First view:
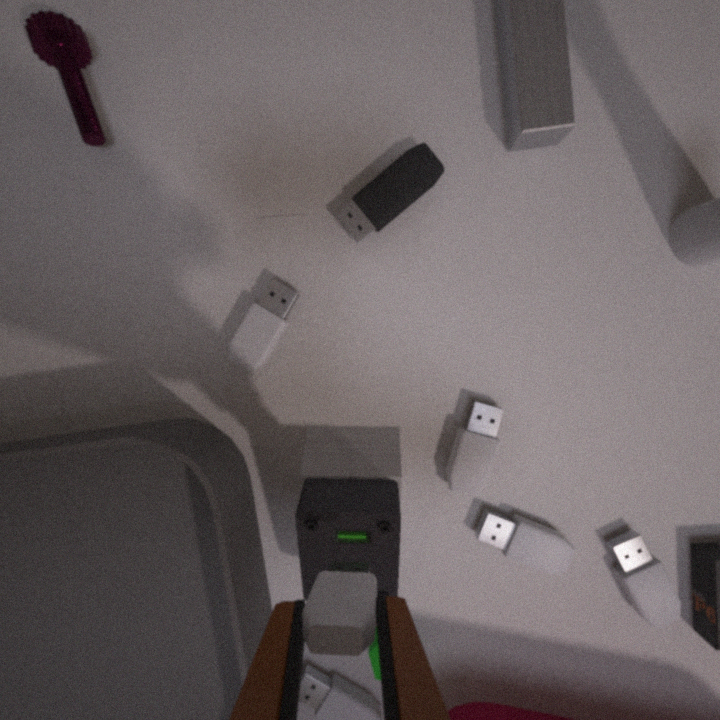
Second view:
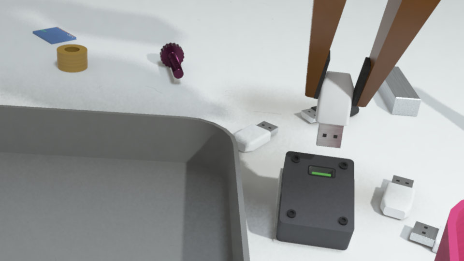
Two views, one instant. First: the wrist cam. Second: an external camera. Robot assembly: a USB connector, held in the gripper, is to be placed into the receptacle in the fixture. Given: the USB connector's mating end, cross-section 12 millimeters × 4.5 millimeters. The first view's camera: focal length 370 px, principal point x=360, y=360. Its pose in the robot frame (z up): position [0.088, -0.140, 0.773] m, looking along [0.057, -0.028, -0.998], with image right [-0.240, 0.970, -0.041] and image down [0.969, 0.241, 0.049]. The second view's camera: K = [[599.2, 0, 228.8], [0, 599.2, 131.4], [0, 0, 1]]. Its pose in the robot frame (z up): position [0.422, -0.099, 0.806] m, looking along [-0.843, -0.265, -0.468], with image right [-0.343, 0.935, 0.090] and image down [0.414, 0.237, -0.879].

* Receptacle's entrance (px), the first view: x=351, y=536
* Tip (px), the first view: x=350, y=569
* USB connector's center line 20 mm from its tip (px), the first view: x=343, y=601
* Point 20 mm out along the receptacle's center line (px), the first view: x=347, y=593
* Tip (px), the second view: x=328, y=145
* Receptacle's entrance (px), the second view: x=321, y=171
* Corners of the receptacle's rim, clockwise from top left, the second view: x=309, y=166, x=334, y=169, x=334, y=177, x=309, y=173
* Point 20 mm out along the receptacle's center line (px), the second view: x=328, y=146
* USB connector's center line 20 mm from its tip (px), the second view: x=333, y=106
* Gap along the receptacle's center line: 16 mm
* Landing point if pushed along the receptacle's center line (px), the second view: x=323, y=165
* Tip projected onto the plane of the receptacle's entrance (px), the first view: x=353, y=527

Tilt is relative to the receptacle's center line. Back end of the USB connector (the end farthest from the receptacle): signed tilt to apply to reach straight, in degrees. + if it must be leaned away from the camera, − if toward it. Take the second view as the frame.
-32°

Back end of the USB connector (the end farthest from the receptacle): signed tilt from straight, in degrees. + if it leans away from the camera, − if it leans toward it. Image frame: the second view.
32°

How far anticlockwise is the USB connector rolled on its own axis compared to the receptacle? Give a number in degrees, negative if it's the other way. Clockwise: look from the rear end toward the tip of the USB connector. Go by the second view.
0

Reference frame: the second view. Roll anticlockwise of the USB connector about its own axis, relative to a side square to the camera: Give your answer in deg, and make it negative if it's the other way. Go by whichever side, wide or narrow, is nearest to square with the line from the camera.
6

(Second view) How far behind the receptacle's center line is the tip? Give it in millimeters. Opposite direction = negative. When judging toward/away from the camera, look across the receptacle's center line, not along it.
4

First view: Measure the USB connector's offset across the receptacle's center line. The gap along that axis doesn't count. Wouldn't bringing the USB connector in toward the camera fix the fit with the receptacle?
No
